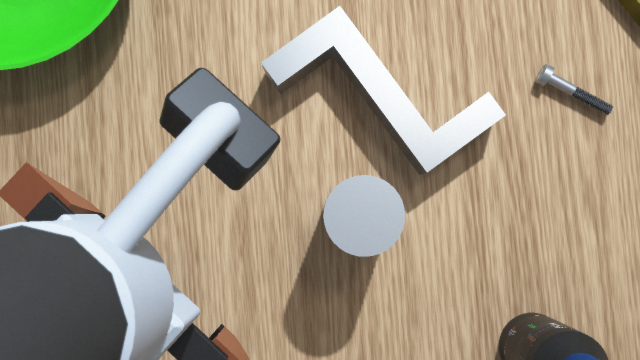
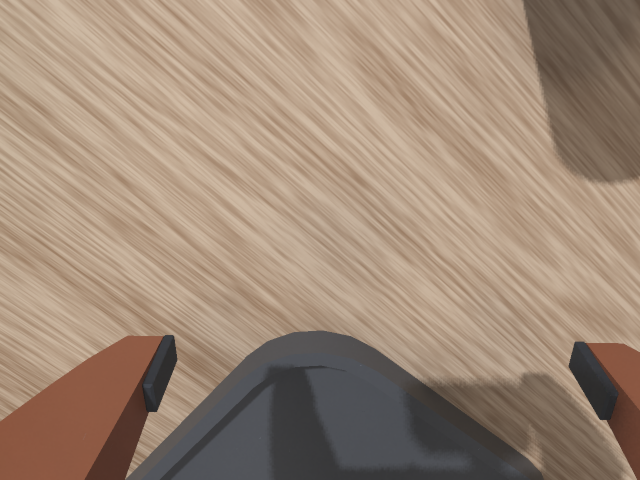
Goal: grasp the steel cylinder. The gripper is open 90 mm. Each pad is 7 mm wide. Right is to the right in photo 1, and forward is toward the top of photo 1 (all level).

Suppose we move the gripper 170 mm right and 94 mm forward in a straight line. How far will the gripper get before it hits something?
All the way
